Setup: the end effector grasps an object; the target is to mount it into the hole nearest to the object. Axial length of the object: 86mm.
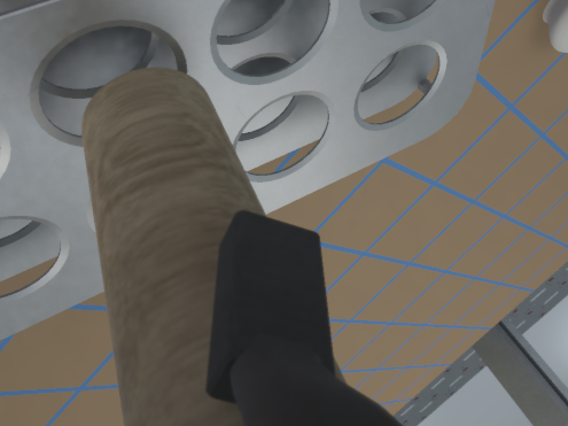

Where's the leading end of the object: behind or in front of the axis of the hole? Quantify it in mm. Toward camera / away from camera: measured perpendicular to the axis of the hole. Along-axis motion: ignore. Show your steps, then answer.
Tip at [149, 123], hole at [113, 88]
Gap along the axis ≈ 6.8 mm
Pushed straight in, it lands at [140, 105]
Its miss has a component of 27.2 px away from the viewer
Scale that way ≈ 3.21 px/mm
Offset = 27.2 / 3.21 = 8.5 mm
Answer: Behind, 8.5 mm

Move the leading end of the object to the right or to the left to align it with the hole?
Left

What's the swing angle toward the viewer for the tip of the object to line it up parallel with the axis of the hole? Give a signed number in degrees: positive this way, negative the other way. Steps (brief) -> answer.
If it were straight, the object would be seen about 45° from end-on
It's seen about 37° from end-on
Its rear end leans 45 - 37 = 8° toward the viewer, so its tip points away from the viewer
Answer: 8

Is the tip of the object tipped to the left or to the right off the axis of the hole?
Right
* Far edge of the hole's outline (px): [135, 131]
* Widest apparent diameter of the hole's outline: 144 px
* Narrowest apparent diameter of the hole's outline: 107 px
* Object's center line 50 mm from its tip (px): [204, 301]
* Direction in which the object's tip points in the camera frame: [-0.33, -0.53, 0.78]
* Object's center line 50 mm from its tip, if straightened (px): [241, 308]
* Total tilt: 10°
